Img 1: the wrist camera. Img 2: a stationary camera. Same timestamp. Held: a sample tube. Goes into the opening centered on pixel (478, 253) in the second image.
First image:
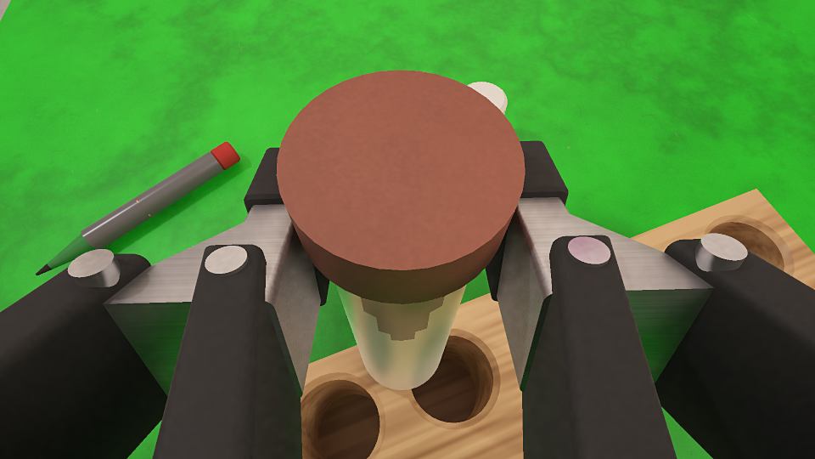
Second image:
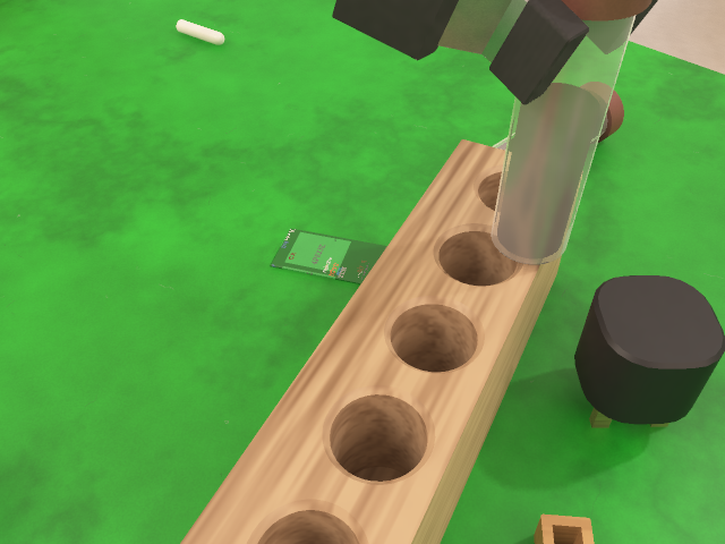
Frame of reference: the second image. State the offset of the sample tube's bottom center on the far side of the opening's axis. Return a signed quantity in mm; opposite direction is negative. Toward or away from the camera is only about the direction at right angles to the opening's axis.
9

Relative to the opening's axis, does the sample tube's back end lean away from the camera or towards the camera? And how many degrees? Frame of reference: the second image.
2.2° towards

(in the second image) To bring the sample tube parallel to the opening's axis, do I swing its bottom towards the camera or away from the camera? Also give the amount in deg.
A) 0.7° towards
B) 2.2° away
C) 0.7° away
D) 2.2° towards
D

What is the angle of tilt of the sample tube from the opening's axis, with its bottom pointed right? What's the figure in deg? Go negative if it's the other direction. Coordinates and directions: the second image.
-1.1
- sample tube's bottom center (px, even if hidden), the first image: (401, 348)
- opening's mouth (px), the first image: (451, 376)
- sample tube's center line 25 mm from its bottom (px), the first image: (401, 327)
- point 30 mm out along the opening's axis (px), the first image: (460, 359)
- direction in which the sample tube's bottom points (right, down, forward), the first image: [-0.01, 0.48, 0.88]
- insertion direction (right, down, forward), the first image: [0.01, 0.45, 0.89]
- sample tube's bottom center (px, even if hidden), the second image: (528, 239)
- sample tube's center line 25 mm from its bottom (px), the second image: (541, 185)
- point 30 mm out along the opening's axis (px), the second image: (487, 186)
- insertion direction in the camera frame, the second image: [0.03, 0.70, 0.71]
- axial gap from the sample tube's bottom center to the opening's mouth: 2 mm
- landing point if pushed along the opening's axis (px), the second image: (527, 243)
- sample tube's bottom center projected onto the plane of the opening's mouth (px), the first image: (401, 350)

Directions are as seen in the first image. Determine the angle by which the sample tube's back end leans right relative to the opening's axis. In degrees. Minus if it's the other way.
1.2

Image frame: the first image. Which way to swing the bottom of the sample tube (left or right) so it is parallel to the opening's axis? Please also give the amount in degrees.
1.2° right
